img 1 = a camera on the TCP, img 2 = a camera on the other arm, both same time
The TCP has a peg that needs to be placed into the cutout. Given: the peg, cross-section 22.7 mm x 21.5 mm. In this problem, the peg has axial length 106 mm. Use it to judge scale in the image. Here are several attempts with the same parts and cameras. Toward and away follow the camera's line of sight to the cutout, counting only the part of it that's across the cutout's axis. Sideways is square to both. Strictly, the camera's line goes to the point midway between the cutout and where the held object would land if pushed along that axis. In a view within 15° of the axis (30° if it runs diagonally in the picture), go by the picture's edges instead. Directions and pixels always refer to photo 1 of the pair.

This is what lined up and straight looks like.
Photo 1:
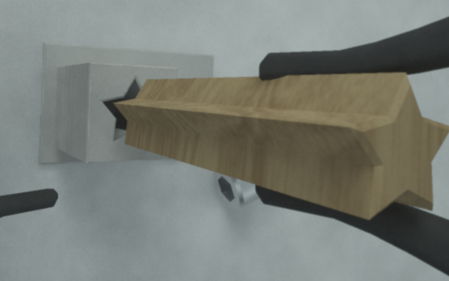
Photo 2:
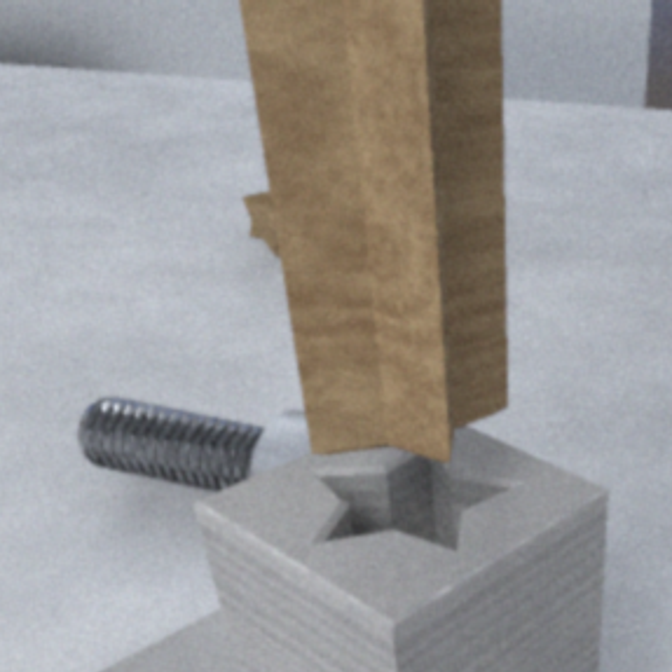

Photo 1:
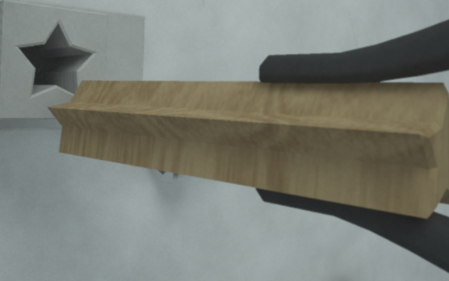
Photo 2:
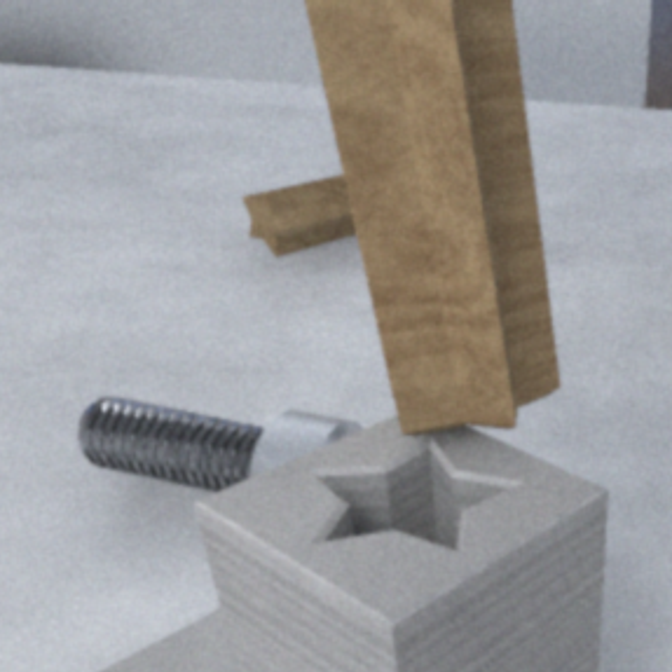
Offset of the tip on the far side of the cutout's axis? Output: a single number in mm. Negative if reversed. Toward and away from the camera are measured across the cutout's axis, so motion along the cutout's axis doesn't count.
6.4
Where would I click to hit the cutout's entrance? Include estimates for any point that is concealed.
[57, 63]
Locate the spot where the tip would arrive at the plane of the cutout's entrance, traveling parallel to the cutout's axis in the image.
[75, 118]
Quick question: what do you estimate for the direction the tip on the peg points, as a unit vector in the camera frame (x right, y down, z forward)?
[-0.75, -0.01, 0.66]
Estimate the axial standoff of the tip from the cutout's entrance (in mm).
2.6 mm

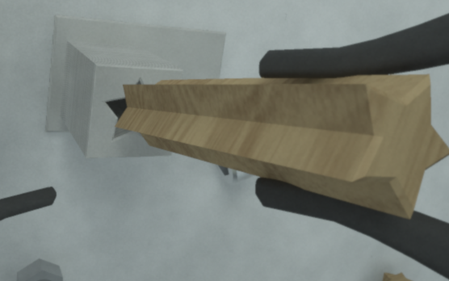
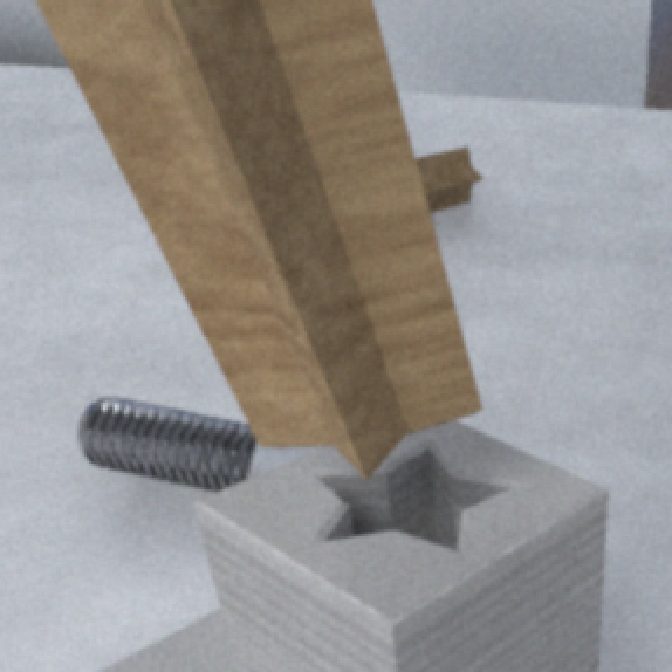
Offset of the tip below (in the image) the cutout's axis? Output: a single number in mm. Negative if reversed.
-4.9
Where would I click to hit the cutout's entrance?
[136, 113]
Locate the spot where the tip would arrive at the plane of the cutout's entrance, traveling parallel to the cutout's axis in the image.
[132, 100]
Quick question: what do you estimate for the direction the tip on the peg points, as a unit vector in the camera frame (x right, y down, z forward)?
[-0.49, 0.00, 0.87]
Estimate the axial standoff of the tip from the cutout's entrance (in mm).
12.7 mm

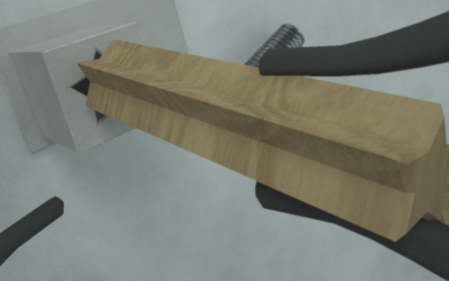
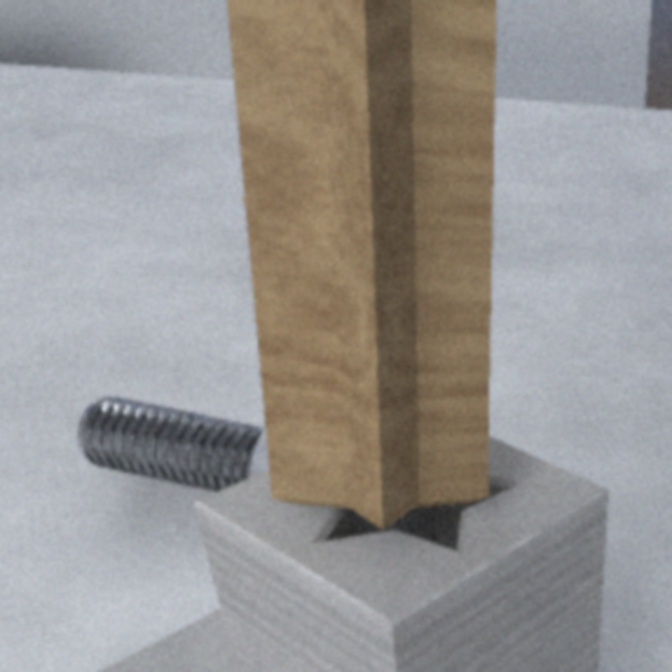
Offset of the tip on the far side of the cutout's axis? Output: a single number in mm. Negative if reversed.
-1.8
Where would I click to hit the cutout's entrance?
[108, 86]
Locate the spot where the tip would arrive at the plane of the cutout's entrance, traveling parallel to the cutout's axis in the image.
[105, 75]
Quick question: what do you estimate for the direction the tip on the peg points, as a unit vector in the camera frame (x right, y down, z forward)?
[-0.65, -0.17, 0.75]
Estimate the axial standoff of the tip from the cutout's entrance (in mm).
1.9 mm

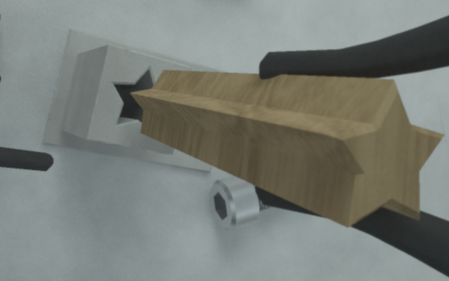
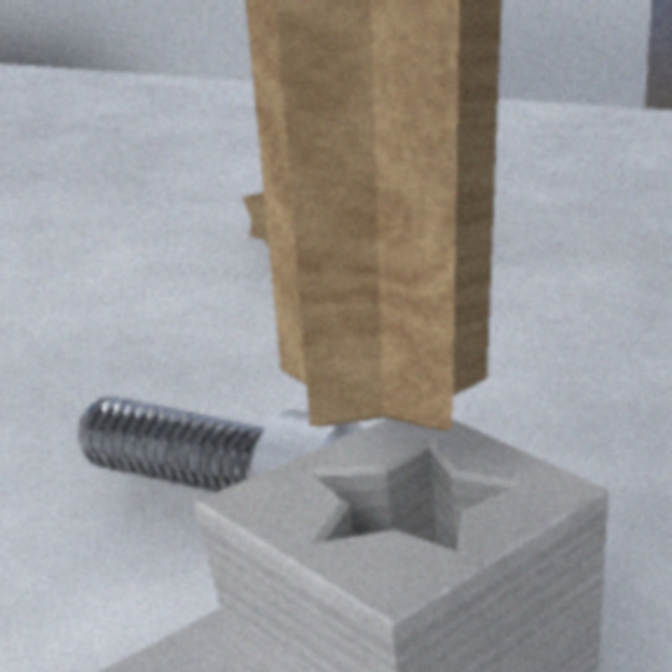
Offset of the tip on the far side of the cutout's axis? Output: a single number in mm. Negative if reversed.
2.6
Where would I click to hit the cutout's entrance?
[142, 101]
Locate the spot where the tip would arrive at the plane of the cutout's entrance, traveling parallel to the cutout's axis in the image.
[149, 103]
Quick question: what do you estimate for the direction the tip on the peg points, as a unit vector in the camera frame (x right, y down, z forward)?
[-0.41, -0.04, 0.91]
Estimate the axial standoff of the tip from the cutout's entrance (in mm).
11.6 mm

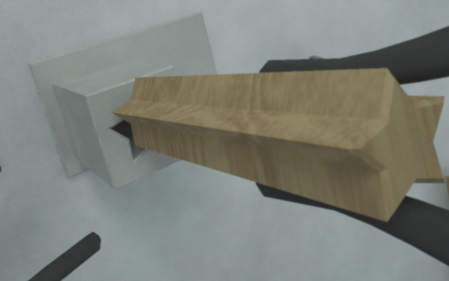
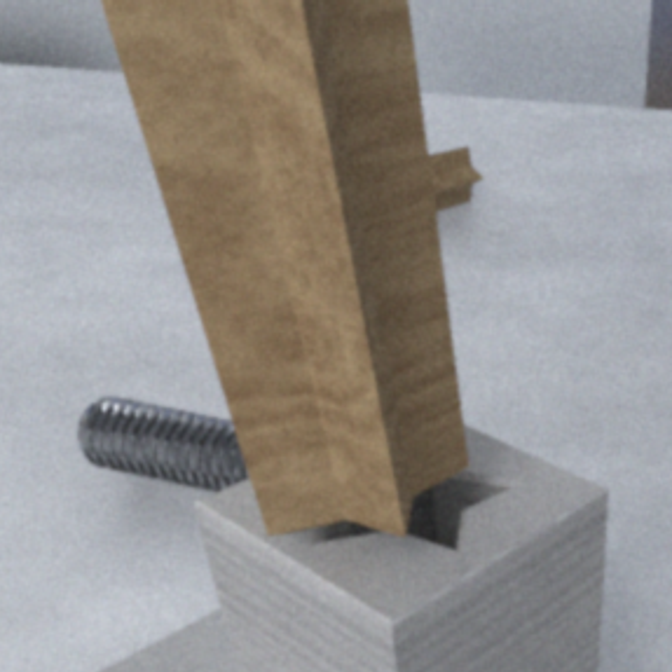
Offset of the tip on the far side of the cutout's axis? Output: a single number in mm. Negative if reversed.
-3.8
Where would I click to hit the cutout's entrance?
[145, 126]
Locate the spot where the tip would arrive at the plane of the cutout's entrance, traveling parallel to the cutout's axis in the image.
[140, 109]
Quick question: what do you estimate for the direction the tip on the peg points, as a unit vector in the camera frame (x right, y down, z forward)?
[-0.49, 0.00, 0.87]
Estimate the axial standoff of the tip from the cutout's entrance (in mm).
3.2 mm
